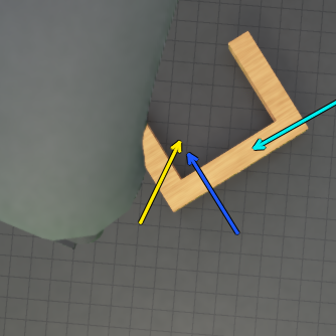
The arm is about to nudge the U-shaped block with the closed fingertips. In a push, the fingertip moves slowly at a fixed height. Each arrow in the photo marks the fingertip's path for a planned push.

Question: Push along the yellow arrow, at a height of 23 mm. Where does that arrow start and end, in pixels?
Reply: From [140, 222] to [179, 142]

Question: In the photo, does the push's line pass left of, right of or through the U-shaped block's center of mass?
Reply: Left of it

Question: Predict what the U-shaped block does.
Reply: It slides, and turns clockwise by about 10° (seen from above).
